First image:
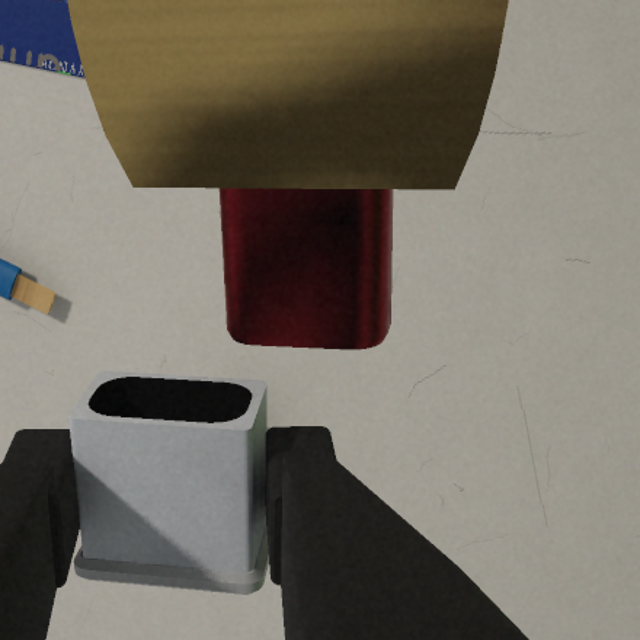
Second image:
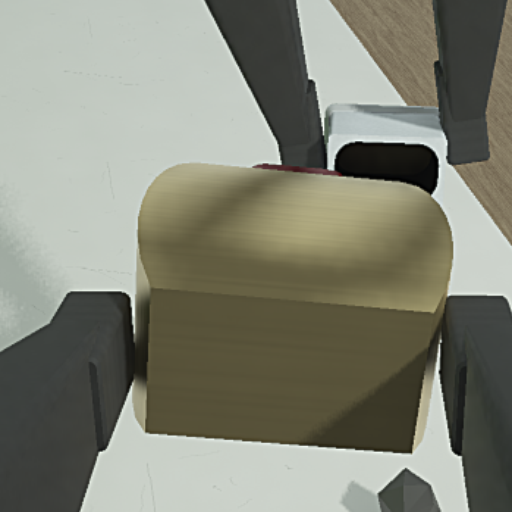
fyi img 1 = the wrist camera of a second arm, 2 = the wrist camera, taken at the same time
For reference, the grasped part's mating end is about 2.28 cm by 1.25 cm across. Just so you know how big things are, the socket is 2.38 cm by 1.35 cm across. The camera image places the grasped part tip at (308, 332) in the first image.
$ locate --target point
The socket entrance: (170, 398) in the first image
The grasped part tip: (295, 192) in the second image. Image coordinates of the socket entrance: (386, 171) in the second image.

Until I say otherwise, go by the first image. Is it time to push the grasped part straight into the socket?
No. Tilt the grasped part's rear end 2 degrees closer to the camera, pivoting on its tip. Turn it 4 degrees counterclockwise, as seen from its rear end. Shift the grasped part 20 mm left and 1 mm farther from the camera. Then push it straight in.
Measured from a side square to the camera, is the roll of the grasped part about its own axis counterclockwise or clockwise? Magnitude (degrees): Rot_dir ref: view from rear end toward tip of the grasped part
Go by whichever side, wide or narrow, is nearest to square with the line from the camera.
Clockwise, 11 degrees
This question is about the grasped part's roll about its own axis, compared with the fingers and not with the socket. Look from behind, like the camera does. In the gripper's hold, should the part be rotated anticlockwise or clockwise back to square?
It should be rotated anticlockwise by 6 degrees.
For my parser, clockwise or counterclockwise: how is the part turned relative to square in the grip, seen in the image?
clockwise
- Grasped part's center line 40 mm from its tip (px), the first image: (303, 32)
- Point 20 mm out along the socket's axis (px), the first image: (163, 269)
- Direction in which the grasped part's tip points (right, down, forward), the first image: [0.05, 0.91, 0.42]
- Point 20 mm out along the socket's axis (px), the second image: (389, 196)
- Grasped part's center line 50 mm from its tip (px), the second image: (290, 284)
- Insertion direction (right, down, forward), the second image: [0.01, -0.36, 0.93]
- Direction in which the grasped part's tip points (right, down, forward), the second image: [-0.03, -0.39, 0.92]
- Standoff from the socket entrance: 11 mm
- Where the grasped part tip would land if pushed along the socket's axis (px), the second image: (297, 179)
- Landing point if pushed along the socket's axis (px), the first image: (307, 399)
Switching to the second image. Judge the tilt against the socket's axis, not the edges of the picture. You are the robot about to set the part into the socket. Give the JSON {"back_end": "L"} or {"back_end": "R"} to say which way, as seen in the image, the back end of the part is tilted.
{"back_end": "R"}
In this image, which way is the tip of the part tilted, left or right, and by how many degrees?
Left, 2 degrees
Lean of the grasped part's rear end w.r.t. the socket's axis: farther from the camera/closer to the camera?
Farther
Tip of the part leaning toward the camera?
Yes
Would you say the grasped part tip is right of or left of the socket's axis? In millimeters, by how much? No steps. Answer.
Left, 20 mm
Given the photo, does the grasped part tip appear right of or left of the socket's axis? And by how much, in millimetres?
Left, 20 mm
